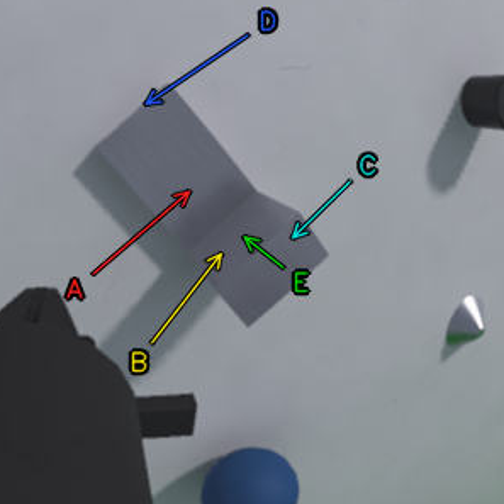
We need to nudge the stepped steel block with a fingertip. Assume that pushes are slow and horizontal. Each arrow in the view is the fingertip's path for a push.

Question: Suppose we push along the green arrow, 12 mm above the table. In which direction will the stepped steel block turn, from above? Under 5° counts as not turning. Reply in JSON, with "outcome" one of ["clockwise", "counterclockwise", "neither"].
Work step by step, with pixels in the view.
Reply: The push goes from (283, 267) to (245, 237).
In the view, it goes mostly left.
The center of mass is at (226, 222). Projected to the push's height, it's at (220, 218).
The push's line passes through the center of mass.
Pushing left, through the center of mass, slides it with almost no turn.
Answer: {"outcome": "neither"}
